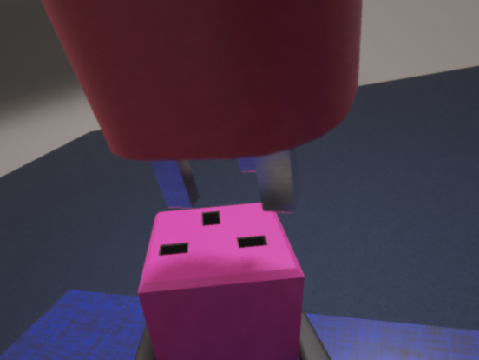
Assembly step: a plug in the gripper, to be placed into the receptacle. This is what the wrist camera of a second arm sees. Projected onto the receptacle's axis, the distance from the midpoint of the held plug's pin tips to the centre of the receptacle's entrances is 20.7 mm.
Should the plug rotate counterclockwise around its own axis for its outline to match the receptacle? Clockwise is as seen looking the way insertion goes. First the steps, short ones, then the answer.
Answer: Across its tip, its midline runs from [189, 180] to [307, 181]
Matched to the receptacle, that would run from [183, 195] to [306, 166]
So it's rolled about 26° clockwise
Answer: yes
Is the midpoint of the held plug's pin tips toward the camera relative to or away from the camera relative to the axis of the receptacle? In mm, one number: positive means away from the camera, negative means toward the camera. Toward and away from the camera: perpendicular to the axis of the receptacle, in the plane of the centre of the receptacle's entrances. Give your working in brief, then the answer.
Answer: Tip at [244, 181], receptacle at [211, 229]
Gap along the axis ≈ 20.7 mm
Pushed straight in, it lands at [247, 257]
Its miss has a component of 31.2 px toward the camera
Scale that way ≈ 1.8 px/mm
Offset = 31.2 / 1.8 = 17.3 mm
Answer: -17.3
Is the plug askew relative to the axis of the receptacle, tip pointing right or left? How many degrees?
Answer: 8 deg right
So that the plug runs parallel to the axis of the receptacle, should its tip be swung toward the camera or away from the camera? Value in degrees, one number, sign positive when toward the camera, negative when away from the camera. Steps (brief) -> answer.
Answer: If it were straight, the plug would be seen about 69° from end-on
It's seen about 61° from end-on
Its rear end leans 69 - 61 = 8° toward the camera, so its tip points away from the camera
Answer: 8
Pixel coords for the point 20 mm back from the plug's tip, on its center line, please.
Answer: [225, 87]
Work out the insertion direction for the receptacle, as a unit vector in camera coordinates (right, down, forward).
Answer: [0.07, 0.83, 0.56]
